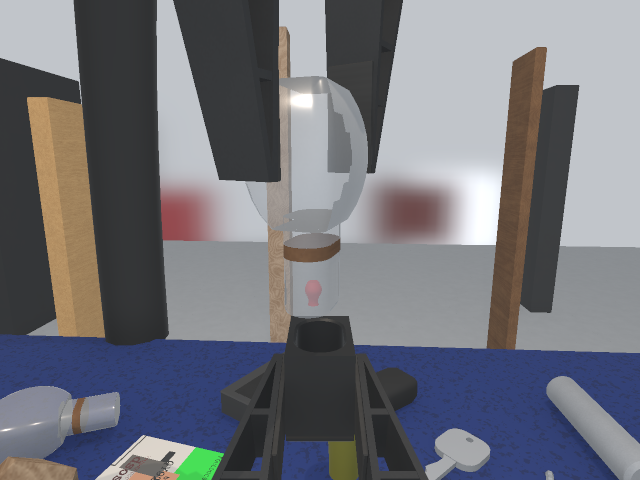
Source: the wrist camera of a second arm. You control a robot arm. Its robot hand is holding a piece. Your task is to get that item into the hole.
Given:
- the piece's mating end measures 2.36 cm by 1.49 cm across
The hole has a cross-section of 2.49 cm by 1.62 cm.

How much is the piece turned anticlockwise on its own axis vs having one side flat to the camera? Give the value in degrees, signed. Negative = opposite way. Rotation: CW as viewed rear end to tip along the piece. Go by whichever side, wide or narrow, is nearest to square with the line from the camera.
-20

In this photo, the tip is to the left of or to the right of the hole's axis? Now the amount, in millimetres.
2.3 mm left

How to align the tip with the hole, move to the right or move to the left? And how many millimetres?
2.3 mm right

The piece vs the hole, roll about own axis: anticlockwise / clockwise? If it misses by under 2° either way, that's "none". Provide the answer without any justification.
clockwise

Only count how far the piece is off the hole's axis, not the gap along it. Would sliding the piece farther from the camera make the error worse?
No

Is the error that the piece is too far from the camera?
No

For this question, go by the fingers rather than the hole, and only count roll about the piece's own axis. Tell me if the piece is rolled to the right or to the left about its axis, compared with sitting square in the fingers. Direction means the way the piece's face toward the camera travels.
right

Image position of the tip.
(313,304)

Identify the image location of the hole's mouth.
(320,333)

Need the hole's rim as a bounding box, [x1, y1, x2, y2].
[295, 319, 344, 351]

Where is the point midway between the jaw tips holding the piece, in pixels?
(308,176)

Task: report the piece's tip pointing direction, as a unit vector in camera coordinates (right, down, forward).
[0.00, 0.98, 0.21]

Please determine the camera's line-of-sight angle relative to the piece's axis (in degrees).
69

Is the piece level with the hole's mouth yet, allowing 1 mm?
no

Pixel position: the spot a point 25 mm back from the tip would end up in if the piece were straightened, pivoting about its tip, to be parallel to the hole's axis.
(312,229)

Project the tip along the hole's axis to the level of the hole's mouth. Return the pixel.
(313,338)

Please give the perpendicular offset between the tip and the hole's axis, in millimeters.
4.1

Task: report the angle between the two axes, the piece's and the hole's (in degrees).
0
